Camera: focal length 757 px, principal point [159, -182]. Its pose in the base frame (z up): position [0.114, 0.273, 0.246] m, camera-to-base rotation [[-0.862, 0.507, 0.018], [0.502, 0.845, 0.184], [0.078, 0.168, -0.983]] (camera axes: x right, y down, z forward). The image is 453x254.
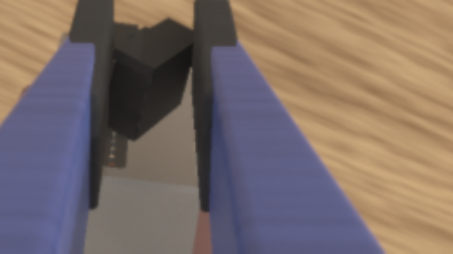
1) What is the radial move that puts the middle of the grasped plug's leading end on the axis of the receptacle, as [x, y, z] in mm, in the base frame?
[3.7, -3.0, -10.1]
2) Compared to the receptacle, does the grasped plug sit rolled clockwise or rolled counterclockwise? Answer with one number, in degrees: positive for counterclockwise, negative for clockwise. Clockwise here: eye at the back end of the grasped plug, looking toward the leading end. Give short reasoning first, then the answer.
Across its leading end, its midline runs from [124, 103] to [159, 123]
Matched to the receptacle, that would run from [121, 108] to [161, 118]
So it's rolled about 29° clockwise
Answer: -29
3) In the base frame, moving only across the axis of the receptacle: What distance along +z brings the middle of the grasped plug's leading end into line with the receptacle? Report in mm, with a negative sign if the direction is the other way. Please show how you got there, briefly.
Move right ≈ -5.8 mm, along [-0.79, 0.61, 0.11]
Move farther from the camera ≈ 9.6 mm, along [-0.09, 0.06, -0.99]
z: -5.8 × 0.11 + 9.6 × -0.99 = -10.1 mm
Answer: -10.1
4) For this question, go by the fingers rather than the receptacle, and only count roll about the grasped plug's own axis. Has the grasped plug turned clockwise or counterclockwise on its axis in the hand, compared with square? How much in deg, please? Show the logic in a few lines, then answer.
Across its leading end, its midline runs from [124, 103] to [159, 123]
Square in the fingers, that would run from [121, 108] to [161, 118]
So it's rolled about 29° clockwise
Answer: 29° clockwise
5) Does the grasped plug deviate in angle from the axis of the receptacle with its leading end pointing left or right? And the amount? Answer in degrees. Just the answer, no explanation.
7° left
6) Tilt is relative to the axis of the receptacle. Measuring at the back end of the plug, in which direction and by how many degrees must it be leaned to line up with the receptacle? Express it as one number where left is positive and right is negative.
+7°
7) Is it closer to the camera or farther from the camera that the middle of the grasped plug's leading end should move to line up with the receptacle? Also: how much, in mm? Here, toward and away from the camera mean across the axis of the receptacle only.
9.6 mm farther
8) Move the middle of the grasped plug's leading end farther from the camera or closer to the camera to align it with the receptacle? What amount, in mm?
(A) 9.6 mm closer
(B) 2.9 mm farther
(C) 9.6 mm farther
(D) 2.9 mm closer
C
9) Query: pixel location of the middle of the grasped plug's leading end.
[141, 113]
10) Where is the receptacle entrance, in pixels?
[107, 136]
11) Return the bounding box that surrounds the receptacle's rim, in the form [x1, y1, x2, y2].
[82, 108, 130, 169]
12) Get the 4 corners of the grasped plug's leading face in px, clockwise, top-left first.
[98, 122], [148, 86], [181, 104], [133, 143]
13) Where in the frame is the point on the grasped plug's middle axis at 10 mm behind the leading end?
[155, 63]
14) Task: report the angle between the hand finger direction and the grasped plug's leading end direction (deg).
89
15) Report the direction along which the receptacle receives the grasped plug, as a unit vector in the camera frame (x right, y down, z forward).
[-0.13, 0.98, 0.17]
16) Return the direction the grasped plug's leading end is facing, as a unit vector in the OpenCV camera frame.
[-0.25, 0.95, 0.17]
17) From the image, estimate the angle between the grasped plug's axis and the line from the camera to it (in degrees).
59
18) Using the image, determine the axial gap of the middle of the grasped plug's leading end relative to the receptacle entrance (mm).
11.7
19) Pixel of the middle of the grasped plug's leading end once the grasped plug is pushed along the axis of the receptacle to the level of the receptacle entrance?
[133, 171]
